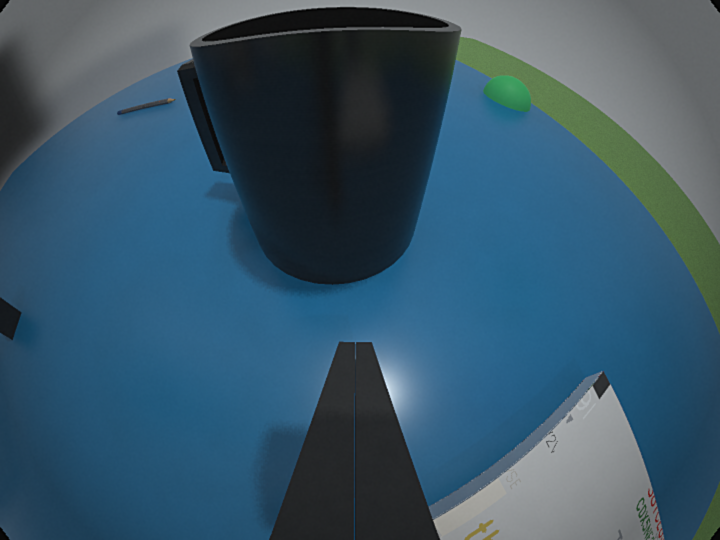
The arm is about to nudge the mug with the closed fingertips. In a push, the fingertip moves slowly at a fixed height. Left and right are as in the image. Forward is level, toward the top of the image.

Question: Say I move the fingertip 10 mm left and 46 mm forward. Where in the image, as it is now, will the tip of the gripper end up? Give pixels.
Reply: (332, 241)

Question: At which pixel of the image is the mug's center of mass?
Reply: (317, 145)

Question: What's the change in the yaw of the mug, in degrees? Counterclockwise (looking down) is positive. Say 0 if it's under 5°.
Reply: 0

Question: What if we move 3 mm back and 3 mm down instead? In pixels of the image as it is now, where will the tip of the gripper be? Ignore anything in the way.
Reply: (355, 367)
